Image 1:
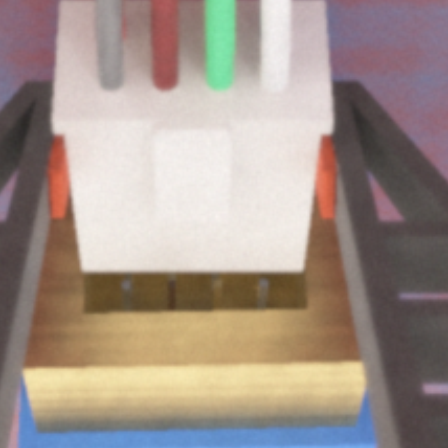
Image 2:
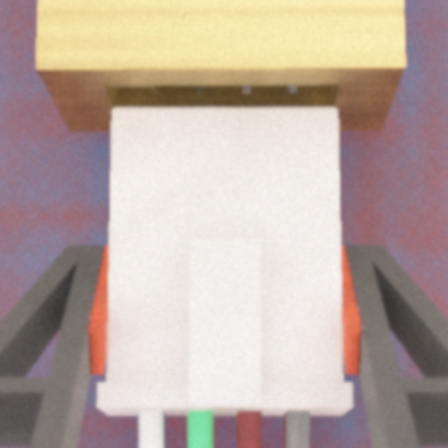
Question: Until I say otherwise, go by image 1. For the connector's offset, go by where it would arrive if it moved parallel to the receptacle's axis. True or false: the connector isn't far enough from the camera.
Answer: False
